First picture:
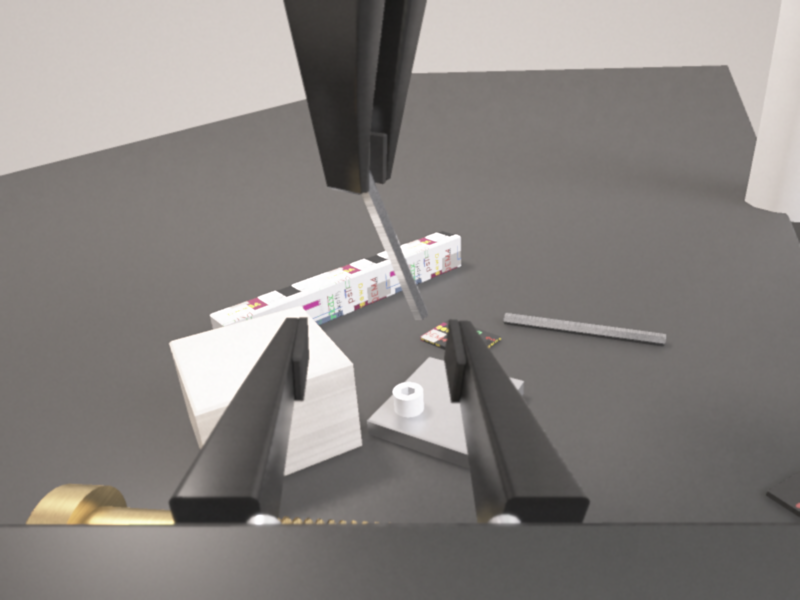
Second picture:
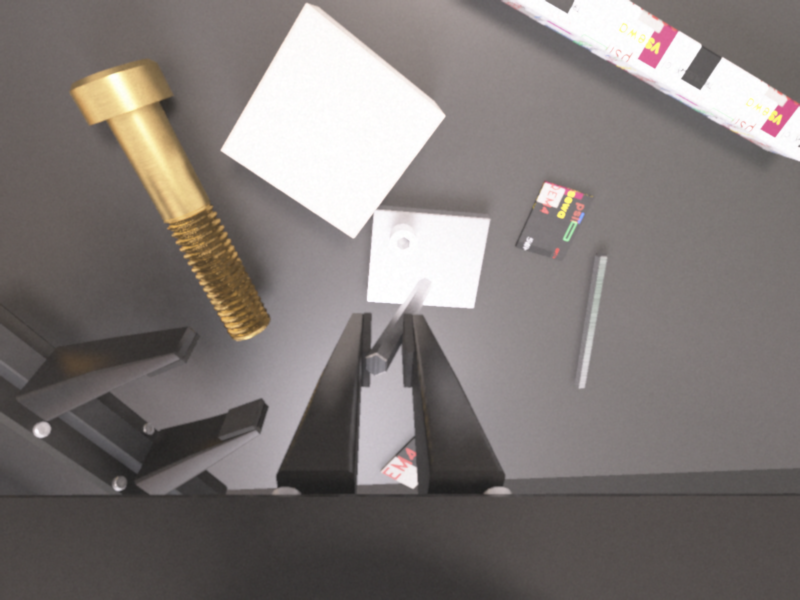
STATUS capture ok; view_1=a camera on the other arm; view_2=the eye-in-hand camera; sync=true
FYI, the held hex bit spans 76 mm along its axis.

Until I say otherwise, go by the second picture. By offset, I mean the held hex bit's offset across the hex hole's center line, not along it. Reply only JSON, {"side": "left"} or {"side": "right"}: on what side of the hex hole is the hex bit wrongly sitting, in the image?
{"side": "right"}

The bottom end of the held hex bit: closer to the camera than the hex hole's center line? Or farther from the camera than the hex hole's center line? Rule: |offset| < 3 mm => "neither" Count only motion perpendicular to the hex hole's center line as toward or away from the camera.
farther

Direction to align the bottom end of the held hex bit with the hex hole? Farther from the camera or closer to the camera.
closer

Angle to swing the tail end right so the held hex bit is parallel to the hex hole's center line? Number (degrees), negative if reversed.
11.7

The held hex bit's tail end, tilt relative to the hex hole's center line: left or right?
left

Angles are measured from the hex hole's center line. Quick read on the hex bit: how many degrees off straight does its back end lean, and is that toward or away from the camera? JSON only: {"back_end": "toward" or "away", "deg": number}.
{"back_end": "toward", "deg": 14.0}

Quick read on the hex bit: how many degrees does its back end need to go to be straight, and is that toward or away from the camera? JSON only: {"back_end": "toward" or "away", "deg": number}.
{"back_end": "away", "deg": 14.0}

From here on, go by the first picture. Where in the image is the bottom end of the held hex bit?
[421, 316]

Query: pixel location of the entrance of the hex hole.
[407, 391]

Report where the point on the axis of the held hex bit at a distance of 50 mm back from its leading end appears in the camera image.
[372, 198]

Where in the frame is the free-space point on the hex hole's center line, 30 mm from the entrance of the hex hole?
[403, 322]

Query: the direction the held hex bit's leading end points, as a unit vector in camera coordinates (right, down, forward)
[0.34, 0.78, 0.52]

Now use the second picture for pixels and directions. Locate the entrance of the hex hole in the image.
[403, 243]

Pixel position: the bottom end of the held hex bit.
[425, 284]

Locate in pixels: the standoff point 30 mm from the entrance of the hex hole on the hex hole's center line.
[407, 274]

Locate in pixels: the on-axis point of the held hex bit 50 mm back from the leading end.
[398, 328]

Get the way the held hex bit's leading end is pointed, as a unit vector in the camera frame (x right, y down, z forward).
[0.19, -0.27, 0.94]

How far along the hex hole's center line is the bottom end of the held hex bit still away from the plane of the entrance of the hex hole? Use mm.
30.0 mm

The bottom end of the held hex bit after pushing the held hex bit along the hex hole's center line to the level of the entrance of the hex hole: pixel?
[419, 252]

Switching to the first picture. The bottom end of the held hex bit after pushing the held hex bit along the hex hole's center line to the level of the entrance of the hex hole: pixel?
[425, 383]

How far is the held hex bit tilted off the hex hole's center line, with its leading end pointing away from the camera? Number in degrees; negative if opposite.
7.5

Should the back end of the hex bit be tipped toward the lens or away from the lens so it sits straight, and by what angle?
Away from the lens, 7.5°
